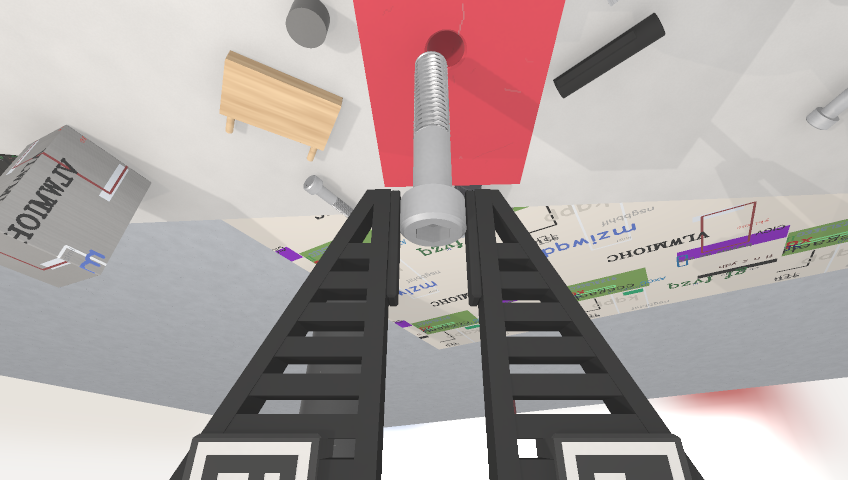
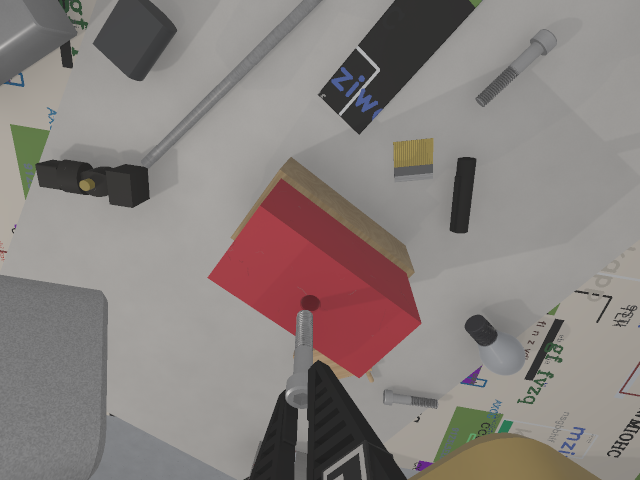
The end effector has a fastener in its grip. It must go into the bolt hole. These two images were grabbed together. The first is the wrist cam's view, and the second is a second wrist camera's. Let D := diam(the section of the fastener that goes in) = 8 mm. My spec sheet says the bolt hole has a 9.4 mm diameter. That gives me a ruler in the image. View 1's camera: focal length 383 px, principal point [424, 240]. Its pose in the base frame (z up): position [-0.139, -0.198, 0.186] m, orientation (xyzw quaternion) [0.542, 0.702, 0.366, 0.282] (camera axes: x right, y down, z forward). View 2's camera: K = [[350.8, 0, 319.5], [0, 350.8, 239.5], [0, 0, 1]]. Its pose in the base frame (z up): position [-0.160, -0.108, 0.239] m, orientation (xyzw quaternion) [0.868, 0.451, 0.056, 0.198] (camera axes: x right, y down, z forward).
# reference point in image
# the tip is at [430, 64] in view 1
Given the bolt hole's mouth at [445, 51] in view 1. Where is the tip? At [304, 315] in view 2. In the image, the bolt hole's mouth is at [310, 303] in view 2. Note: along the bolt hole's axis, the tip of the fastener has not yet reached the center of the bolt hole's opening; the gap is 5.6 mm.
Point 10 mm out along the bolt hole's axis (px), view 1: [447, 74]
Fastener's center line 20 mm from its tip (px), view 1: [431, 126]
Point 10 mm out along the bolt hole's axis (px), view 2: [308, 315]
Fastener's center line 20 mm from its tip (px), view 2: [303, 346]
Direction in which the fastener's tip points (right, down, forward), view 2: [-0.02, -0.47, 0.88]
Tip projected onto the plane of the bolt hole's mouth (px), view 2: [306, 309]
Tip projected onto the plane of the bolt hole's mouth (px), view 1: [430, 52]
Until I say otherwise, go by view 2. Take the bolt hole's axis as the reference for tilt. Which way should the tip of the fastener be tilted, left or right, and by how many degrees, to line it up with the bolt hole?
Right, 6 degrees
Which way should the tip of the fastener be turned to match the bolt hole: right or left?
Right
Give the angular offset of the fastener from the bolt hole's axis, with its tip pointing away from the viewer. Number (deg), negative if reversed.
-4
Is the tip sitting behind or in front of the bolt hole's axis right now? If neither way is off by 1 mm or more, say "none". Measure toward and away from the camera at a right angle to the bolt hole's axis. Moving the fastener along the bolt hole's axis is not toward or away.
Behind
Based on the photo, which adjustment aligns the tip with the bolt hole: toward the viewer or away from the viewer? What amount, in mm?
Toward, 3.4 mm
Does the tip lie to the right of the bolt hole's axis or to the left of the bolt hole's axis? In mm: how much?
Left, 1.5 mm
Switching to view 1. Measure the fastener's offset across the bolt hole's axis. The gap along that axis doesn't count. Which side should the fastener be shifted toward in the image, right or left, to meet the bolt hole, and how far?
Right, 3.8 mm
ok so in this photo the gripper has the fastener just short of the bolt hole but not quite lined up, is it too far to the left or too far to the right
too far to the left
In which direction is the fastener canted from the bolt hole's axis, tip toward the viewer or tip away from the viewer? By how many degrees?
Toward, 7 deg
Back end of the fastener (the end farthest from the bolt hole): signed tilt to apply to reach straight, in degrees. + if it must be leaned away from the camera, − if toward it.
-7°
